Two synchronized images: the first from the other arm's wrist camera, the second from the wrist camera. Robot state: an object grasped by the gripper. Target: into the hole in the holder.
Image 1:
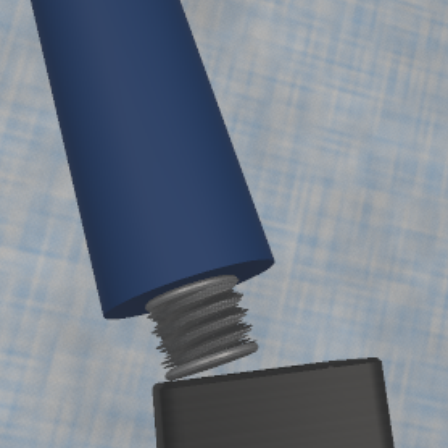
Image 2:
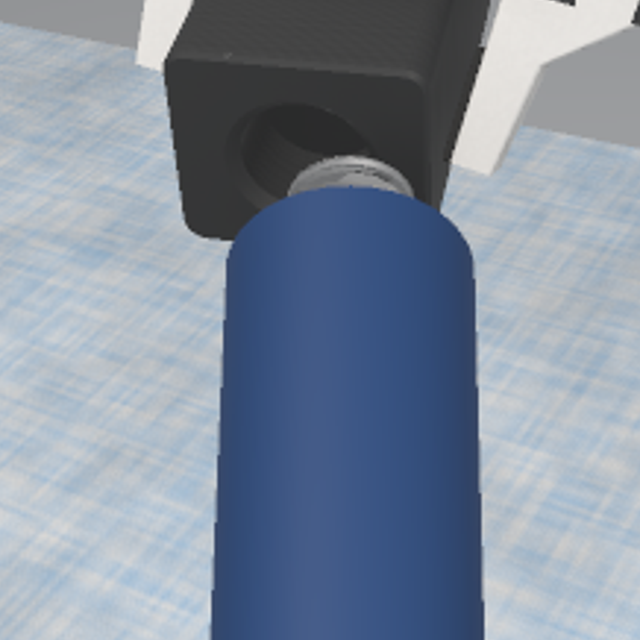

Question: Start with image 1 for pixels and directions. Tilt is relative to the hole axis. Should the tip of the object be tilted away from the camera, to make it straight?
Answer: Yes
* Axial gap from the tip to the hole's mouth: 2 mm
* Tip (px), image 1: (213, 365)
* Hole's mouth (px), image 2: (302, 165)
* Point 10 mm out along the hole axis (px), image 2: (283, 219)
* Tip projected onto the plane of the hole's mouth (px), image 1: (214, 376)
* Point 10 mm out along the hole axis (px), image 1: (248, 305)
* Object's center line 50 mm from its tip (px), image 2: (347, 557)

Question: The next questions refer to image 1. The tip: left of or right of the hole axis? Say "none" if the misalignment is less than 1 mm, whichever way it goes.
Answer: Left

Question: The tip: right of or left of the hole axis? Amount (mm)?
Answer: Left, 6 mm
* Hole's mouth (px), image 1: (255, 371)

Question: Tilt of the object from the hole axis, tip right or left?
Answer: Right

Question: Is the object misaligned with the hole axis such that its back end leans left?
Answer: Yes

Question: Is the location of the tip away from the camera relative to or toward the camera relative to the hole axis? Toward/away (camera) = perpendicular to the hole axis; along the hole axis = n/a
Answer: Away

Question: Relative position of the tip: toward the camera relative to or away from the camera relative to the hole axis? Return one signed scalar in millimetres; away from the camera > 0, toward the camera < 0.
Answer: 3
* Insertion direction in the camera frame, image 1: [0.12, 0.96, -0.27]
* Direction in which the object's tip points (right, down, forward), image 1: [0.31, 0.90, -0.29]
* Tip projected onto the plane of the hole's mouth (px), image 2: (353, 191)
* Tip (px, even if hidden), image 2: (350, 200)
